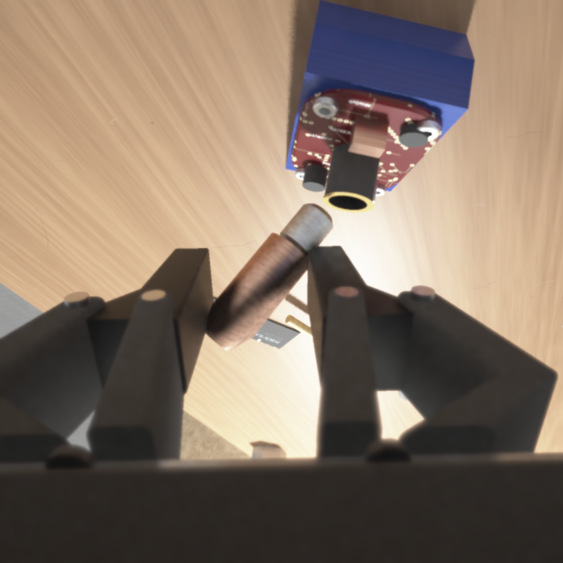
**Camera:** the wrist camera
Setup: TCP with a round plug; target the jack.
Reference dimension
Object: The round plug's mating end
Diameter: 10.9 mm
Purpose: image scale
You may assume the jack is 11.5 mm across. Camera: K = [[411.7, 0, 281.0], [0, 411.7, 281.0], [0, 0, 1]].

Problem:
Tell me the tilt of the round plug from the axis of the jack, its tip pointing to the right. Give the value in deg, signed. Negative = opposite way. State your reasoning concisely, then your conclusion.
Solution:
Tip at (321, 212)
30 mm back along its center line: (255, 293)
If it were straight, that would be at (302, 314)
The difference has a component of 50.6 px to the left
At about 3.58 px/mm, that's 50.6 / 3.58 = 14.1 mm
Its back end leans asin(14.1 / 30) = 28° that way, so its tip points to the right
=> 28
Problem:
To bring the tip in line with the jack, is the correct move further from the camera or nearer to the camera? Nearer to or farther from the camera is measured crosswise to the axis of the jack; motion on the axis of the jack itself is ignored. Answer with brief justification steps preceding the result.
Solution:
Tip at (321, 212), jack at (347, 202)
Gap along the axis ≈ 4.8 mm
Pushed straight in, it lands at (324, 196)
Its miss has a component of 2.6 px nearer to the camera
Scale that way ≈ 1.27 px/mm
Offset = 2.6 / 1.27 = 2.0 mm
=> Further
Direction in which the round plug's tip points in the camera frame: [0.63, -0.77, 0.11]
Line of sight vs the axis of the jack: 69 degrees
